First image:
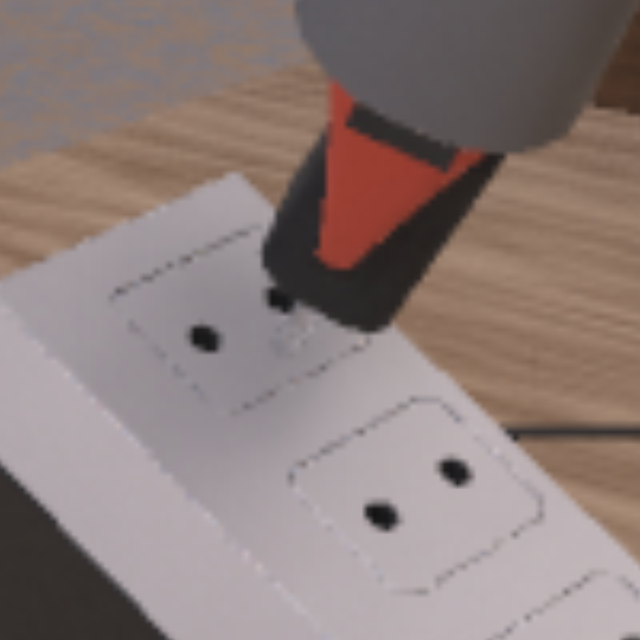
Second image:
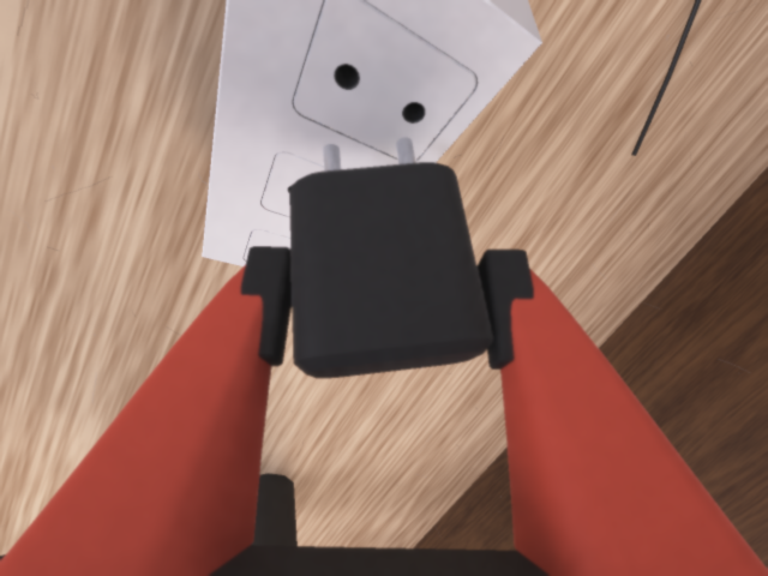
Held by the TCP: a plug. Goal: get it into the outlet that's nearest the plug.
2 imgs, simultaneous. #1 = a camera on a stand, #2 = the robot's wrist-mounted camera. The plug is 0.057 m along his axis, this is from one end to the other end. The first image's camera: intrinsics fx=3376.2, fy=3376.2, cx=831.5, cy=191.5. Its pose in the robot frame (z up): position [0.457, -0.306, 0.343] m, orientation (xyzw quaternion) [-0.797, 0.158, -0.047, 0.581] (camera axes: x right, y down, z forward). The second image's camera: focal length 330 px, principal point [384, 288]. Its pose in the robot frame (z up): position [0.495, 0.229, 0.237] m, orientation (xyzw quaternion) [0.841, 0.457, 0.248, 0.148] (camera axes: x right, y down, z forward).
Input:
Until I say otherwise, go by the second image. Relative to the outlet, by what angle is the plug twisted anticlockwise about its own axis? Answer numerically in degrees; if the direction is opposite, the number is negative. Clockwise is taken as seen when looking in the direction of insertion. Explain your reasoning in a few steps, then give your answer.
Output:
Across its leading end, its midline runs from [323, 149] to [411, 141]
Matched to the outlet, that would run from [325, 132] to [404, 156]
So it's rolled about 29° anticlockwise
Answer: +29
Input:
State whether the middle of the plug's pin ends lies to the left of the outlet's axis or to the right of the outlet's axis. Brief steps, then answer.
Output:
Leading end at [367, 145], outlet at [382, 96]
Gap along the axis ≈ 8.5 mm
Pushed straight in, it lands at [368, 123]
Its miss has a component of 12.1 px to the left
Scale that way ≈ 3.83 px/mm
Offset = 12.1 / 3.83 = 3.2 mm
Answer: Left
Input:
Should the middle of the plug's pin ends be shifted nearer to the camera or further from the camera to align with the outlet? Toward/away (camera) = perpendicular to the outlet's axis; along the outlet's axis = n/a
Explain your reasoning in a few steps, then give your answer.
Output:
The second image: leading end at [367, 145], outlet at [382, 96]
The first image: leading end at [294, 317], outlet at [243, 318]
Let g be the gap along the axis, d the offset away from the second image's camera, and s the offset to the right in the second image
s ≈ -3.2 mm
In the second image it looks 11.2 mm out along the axis: 0.56 g + 0.83 d + 0.02 s = 11.2
In the first image it looks 3.7 mm out along the axis: 0.73 g - 0.04 d + 0.69 s = 3.7
Solving: g = 8.5 mm, d = 7.8 mm
Answer: Nearer
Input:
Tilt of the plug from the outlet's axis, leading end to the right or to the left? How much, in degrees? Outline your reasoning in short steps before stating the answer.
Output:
Leading end at [367, 145]
50 mm back along its center line: [390, 334]
If it were straight, that would be at [358, 328]
The difference has a component of 33.6 px to the right
At about 4.94 px/mm, that's 33.6 / 4.94 = 6.8 mm
Its tail end leans asin(6.8 / 50) = 8° that way, so its leading end points to the left
Answer: 8 degrees left
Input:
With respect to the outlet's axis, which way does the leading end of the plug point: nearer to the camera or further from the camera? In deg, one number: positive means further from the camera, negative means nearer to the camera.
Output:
-6
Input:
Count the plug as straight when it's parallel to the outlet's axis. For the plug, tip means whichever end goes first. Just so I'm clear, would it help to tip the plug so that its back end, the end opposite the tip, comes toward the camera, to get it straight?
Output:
Yes
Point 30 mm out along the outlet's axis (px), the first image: [299, 201]
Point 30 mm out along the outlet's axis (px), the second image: [379, 187]
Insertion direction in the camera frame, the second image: [0.02, -0.90, 0.44]
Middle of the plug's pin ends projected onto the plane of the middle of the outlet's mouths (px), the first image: [278, 350]
